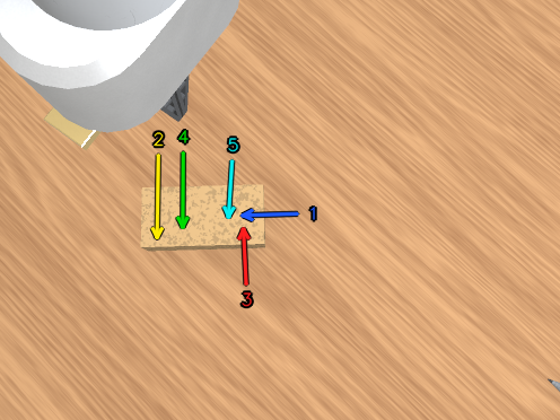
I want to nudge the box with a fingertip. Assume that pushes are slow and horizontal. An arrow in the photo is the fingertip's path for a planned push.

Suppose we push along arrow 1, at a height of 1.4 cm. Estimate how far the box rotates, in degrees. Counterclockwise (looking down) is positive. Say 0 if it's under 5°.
0

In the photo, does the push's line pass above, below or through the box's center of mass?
Through it

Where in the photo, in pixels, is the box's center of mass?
(204, 218)

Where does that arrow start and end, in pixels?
From (297, 213) to (243, 215)
